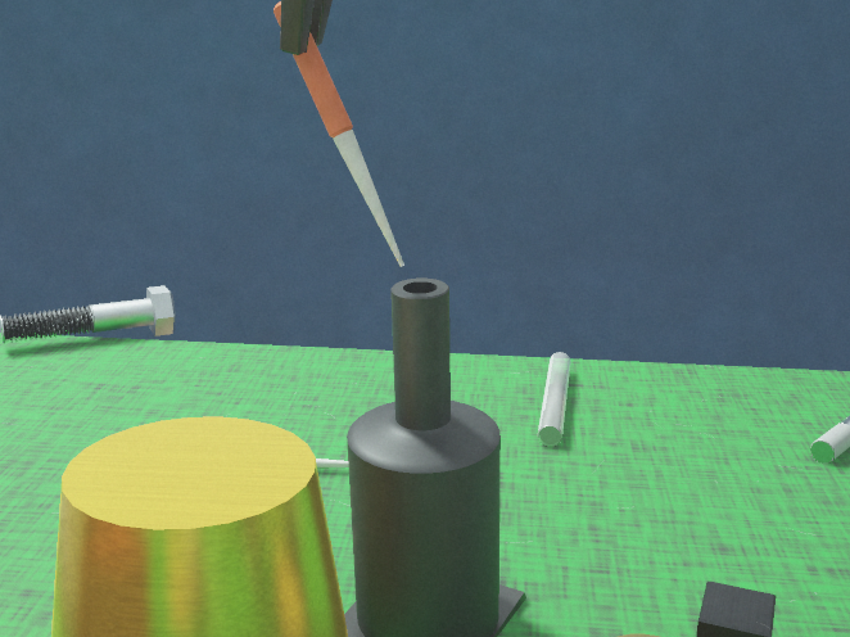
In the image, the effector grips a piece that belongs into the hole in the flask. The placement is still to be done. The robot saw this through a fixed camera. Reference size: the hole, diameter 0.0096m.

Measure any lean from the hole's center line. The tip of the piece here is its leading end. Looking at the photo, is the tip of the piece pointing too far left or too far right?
It's pointing too far right.
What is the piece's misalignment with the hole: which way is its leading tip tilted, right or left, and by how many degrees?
Right, 23 degrees
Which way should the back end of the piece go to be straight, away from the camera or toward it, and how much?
Toward the camera, 19 degrees.
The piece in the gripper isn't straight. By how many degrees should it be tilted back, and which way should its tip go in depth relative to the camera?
19°, tip away from the camera
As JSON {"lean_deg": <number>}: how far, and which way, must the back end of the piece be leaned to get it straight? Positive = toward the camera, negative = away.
{"lean_deg": 19}
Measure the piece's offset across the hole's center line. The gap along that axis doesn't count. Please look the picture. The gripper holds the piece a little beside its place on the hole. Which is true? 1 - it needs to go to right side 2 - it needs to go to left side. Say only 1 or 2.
1
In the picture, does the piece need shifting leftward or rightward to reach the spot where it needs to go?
It needs shifting rightward.
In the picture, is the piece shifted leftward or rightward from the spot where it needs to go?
It's shifted leftward.
